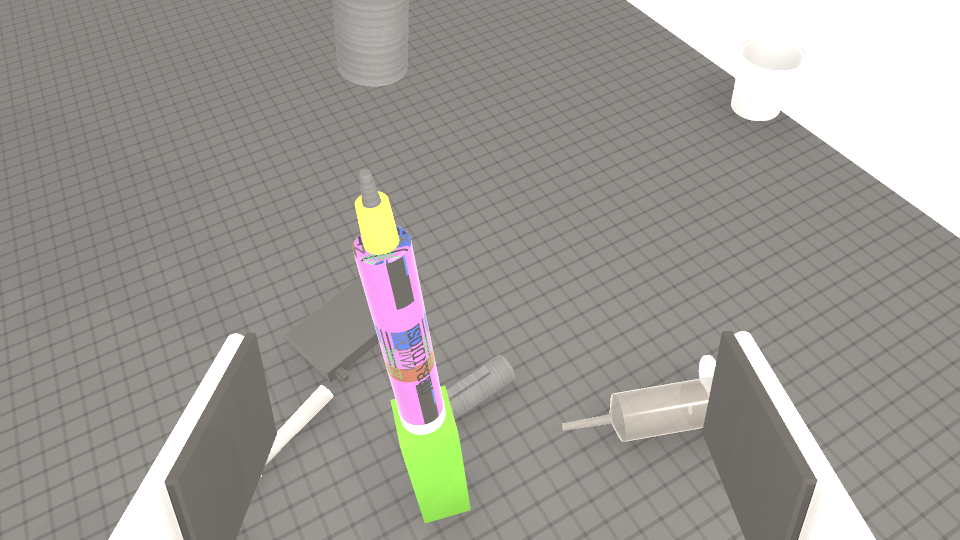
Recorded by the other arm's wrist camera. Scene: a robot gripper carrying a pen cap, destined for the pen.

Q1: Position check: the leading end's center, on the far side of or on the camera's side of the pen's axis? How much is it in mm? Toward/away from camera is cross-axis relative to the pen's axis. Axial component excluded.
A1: 4 mm to the camera's side
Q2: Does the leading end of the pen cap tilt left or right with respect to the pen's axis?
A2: Left
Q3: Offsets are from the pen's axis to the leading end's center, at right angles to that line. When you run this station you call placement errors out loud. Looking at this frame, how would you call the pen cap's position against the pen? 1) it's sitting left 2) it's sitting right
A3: 2
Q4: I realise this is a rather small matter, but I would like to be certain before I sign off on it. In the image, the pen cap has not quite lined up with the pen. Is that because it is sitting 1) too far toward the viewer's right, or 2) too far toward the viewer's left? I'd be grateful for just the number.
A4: 1
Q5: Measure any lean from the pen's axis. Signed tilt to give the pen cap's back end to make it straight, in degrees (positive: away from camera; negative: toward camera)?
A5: +7°
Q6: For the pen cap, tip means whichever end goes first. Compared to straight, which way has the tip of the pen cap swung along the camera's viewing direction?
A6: Away from the camera
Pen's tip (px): (364, 172)
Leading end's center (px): (372, 66)
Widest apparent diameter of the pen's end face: 12 px
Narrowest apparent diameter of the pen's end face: 7 px
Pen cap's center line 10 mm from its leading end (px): (371, 18)
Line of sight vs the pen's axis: 55 degrees
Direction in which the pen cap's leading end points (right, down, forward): [-0.10, 0.63, 0.77]
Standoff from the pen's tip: 27 mm
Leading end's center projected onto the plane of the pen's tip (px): (395, 178)
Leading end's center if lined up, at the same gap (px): (337, 62)
